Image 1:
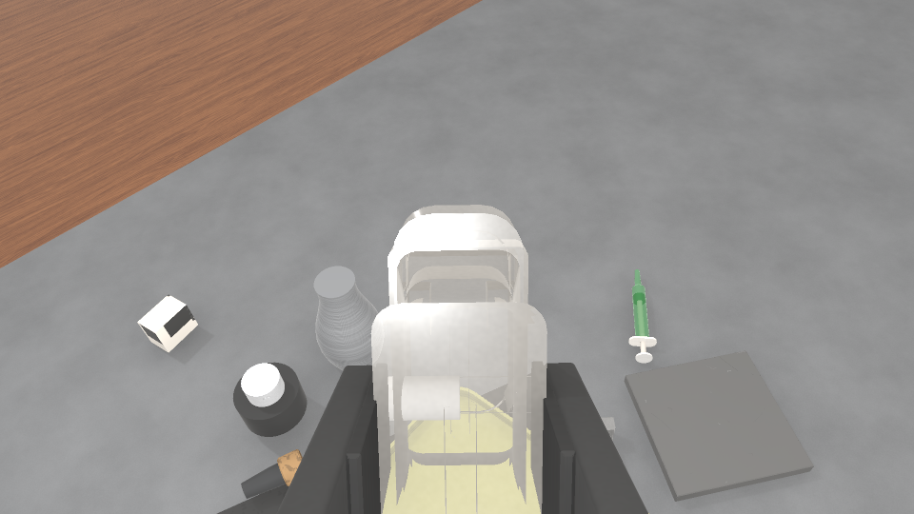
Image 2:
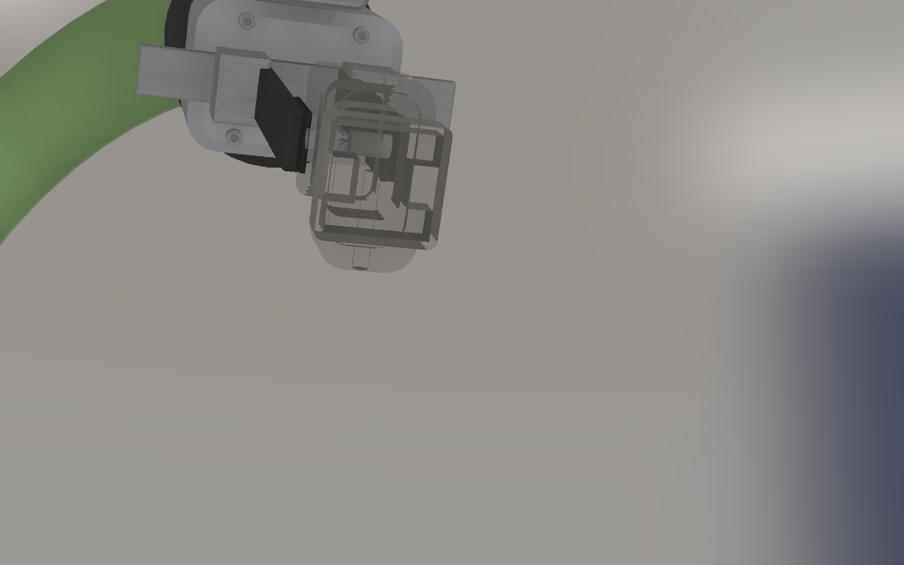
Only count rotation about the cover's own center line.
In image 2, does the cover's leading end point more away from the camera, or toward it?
toward
